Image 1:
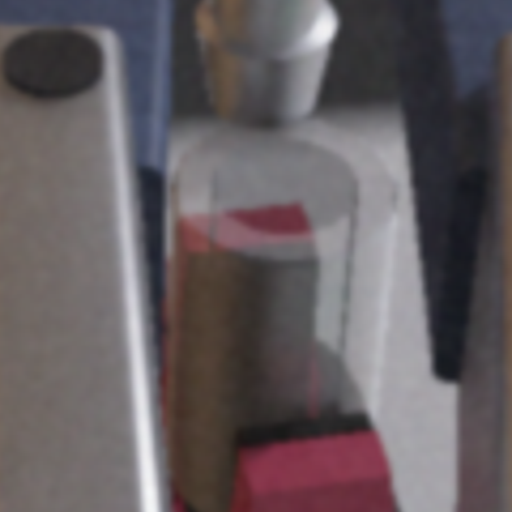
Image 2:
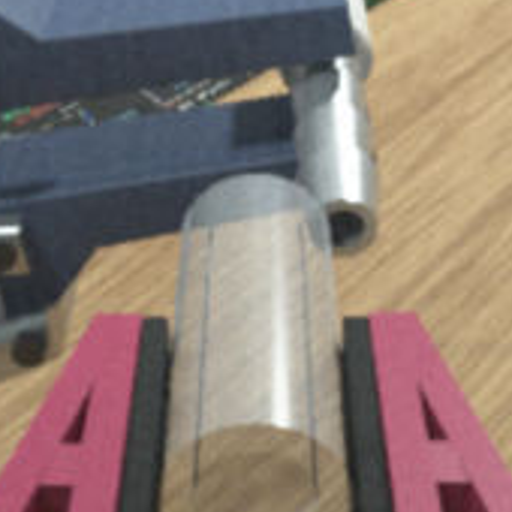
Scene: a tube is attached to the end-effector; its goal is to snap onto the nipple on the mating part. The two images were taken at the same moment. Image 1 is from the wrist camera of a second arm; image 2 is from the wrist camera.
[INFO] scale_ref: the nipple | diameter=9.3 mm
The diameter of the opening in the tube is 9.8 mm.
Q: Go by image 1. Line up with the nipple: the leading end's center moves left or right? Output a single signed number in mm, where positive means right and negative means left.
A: -1.9

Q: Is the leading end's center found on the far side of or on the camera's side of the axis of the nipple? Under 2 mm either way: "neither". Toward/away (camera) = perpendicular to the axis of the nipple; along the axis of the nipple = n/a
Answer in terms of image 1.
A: camera's side

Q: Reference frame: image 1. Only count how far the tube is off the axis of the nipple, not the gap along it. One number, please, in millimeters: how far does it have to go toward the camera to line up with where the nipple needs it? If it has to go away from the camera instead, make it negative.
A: -8.8 mm
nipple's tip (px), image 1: [261, 96]
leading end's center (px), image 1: [285, 185]
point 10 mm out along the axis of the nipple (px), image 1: [256, 203]
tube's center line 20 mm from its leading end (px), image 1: [272, 391]
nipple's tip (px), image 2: [343, 228]
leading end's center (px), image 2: [255, 234]
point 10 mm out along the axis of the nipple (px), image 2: [351, 308]
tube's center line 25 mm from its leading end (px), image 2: [255, 472]
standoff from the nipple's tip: 0.4 mm
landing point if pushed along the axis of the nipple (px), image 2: [255, 231]
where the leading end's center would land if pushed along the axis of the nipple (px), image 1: [285, 181]
